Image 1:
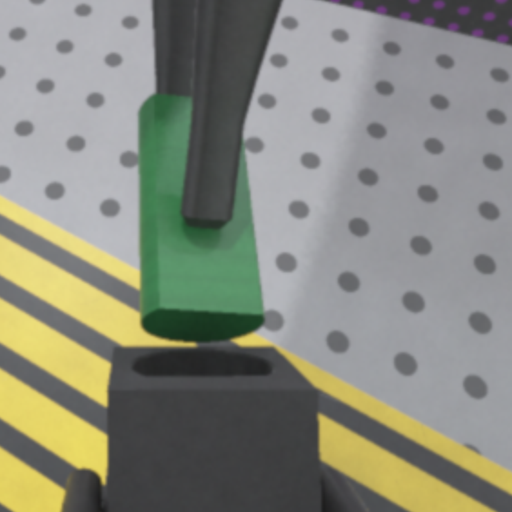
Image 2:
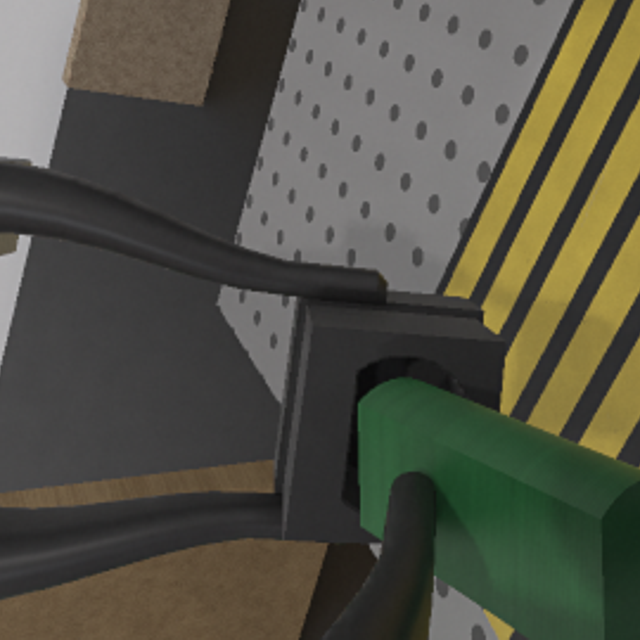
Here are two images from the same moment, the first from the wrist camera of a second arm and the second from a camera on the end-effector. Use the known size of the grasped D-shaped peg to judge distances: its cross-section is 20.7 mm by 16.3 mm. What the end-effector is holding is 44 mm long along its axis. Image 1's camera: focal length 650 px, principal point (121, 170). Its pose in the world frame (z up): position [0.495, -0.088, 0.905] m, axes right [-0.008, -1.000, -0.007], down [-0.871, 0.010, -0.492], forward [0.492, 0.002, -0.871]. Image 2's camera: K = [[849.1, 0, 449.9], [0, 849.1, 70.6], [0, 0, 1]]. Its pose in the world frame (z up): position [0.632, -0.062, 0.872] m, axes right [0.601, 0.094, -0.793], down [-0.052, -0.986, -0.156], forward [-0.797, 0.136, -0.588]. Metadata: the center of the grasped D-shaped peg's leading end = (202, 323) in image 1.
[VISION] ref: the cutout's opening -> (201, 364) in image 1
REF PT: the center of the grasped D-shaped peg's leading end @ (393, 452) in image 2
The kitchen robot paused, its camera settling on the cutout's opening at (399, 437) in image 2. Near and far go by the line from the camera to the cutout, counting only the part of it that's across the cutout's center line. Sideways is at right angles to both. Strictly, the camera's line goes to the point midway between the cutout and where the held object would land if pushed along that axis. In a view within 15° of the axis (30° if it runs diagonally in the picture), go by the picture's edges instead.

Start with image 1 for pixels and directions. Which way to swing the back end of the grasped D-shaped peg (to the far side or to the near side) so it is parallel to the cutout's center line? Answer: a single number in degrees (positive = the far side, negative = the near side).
-29.0
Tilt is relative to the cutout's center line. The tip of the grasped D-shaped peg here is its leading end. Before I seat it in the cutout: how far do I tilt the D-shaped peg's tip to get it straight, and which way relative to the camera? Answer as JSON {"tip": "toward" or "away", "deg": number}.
{"tip": "away", "deg": 29.0}
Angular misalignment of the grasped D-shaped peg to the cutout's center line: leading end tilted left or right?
right
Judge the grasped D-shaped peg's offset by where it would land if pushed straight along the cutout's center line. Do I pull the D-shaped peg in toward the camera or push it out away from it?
Push it out away from the camera, 1.9 mm.
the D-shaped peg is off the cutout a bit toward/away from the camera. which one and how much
toward, 1.9 mm
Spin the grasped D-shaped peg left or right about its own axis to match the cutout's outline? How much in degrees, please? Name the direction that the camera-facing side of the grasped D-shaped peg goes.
10.4 deg left
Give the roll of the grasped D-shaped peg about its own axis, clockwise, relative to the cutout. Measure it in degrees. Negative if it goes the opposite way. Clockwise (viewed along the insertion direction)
-10.4
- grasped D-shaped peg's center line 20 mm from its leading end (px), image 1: (195, 218)
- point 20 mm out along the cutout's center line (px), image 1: (199, 245)
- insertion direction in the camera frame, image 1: [0.01, 1.00, -0.06]
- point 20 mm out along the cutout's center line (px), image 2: (420, 484)
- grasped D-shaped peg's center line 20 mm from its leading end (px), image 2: (487, 501)
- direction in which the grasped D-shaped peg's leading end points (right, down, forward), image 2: [-0.64, 0.03, 0.76]
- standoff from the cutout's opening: 7.2 mm
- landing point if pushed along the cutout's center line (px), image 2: (387, 437)
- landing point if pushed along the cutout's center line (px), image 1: (202, 367)
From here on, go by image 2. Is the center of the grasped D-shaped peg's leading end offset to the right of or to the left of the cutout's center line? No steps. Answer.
left
